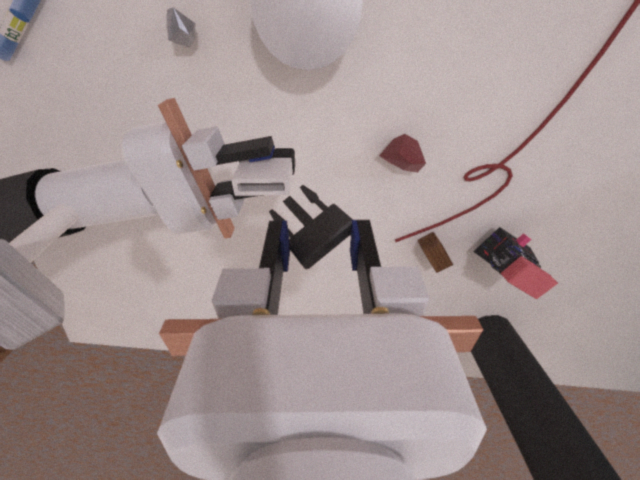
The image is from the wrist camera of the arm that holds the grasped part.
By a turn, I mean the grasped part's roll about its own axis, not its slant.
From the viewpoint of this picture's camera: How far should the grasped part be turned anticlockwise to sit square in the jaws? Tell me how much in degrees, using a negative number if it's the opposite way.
-26
